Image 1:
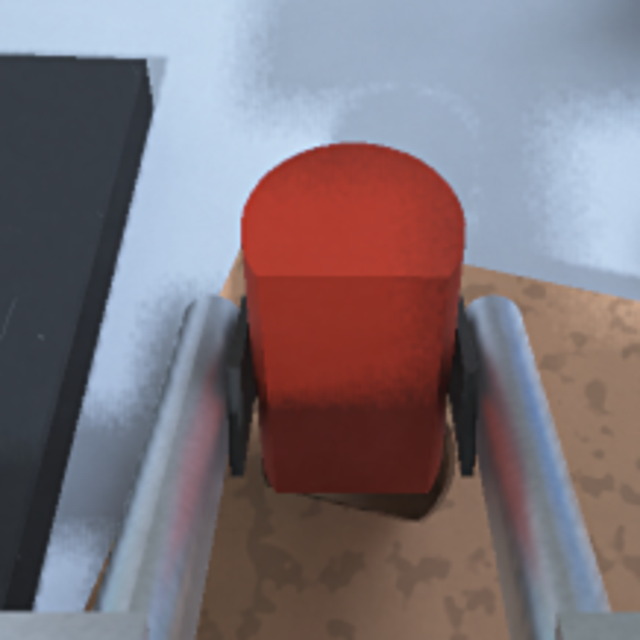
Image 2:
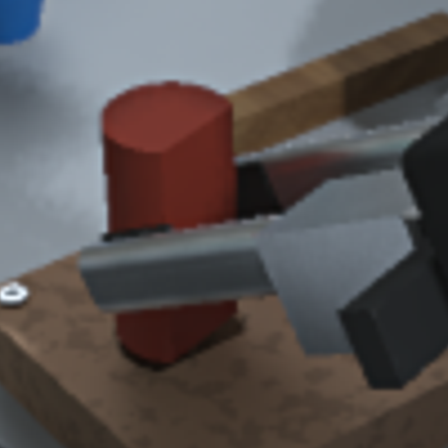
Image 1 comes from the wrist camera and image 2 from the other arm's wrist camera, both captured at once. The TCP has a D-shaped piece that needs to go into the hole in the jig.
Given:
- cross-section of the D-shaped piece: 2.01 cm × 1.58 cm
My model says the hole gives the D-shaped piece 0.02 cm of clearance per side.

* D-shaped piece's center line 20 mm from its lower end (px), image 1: [352, 343]
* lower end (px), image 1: [351, 444]
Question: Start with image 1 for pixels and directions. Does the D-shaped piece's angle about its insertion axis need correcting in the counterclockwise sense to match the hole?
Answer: No.
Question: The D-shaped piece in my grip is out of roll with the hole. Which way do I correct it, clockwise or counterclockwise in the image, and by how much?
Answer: Clockwise, by 15.2°.
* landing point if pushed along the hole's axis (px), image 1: [351, 454]
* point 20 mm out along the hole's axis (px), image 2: [174, 228]
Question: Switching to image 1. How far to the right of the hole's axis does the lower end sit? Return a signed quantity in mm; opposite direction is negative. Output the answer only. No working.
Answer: -0.8
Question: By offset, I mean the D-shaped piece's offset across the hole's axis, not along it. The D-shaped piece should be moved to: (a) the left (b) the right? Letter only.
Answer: b
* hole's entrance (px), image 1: [358, 452]
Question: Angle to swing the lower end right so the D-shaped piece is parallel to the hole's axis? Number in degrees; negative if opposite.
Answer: 0.2
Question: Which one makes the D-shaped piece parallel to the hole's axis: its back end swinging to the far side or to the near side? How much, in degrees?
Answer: 0.6 degrees to the far side
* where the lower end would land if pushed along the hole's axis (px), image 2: [178, 334]
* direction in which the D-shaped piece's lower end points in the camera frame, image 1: [0.00, 0.71, 0.71]
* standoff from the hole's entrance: 2.1 mm
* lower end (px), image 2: [178, 323]
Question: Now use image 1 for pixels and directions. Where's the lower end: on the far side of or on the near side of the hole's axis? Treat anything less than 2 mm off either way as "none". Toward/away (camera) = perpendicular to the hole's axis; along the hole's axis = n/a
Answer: none
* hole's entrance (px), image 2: [180, 331]
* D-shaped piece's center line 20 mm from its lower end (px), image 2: [173, 220]
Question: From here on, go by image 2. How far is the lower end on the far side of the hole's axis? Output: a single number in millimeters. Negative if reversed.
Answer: -0.8
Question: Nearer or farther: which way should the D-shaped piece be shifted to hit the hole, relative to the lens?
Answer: Farther
